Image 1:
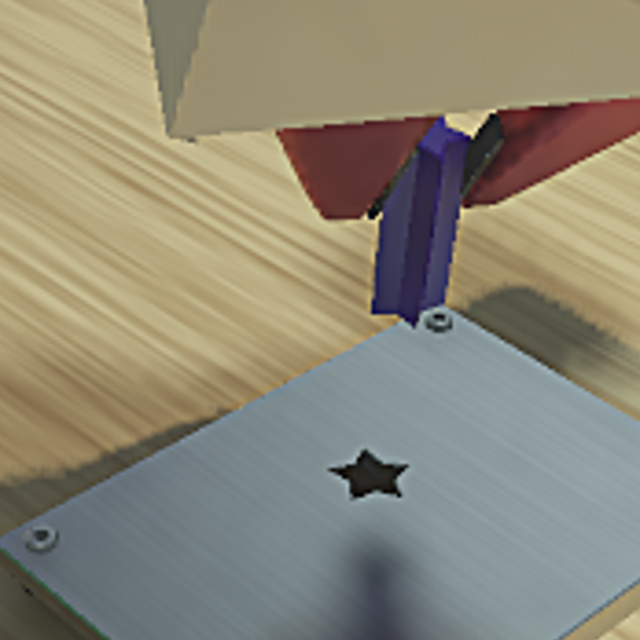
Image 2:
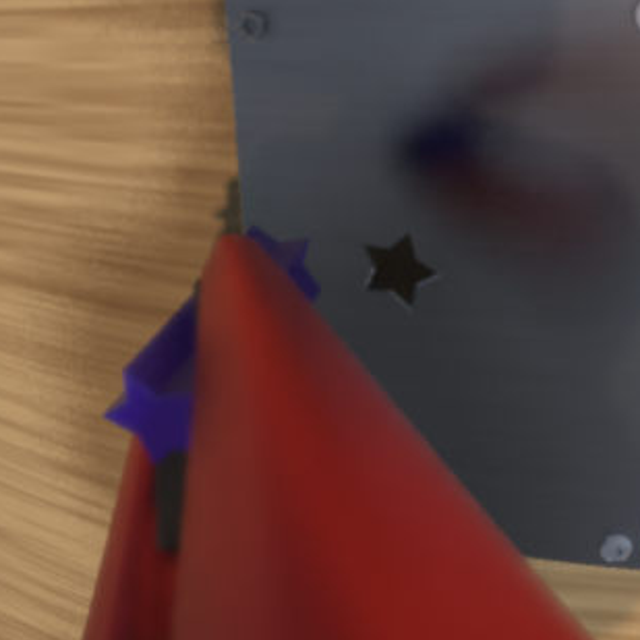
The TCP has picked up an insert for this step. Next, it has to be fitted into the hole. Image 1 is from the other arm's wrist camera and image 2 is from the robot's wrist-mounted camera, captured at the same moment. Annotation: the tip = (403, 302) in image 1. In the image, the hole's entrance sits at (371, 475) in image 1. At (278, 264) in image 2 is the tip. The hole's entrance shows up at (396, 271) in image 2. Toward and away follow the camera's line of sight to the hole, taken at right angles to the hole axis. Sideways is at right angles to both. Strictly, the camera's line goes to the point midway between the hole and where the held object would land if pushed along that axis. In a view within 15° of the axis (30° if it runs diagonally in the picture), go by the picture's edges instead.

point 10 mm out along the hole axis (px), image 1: (375, 427)
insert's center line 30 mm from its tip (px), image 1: (424, 156)
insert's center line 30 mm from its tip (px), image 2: (176, 396)
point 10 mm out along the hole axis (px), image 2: (372, 298)
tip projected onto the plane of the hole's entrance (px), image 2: (355, 200)
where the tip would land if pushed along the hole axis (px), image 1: (392, 428)
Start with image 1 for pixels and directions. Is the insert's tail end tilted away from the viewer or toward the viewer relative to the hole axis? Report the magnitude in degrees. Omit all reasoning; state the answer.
toward, 9 degrees
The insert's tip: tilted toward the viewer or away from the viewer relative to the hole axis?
away
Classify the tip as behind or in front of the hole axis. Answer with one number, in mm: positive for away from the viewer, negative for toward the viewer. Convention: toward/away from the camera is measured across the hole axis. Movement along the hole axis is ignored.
+12.7
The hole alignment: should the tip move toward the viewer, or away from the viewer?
toward
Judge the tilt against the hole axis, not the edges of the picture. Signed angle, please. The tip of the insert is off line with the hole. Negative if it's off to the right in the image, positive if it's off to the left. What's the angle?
2°
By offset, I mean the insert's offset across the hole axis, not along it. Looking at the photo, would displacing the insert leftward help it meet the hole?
Yes
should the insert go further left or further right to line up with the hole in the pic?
further left
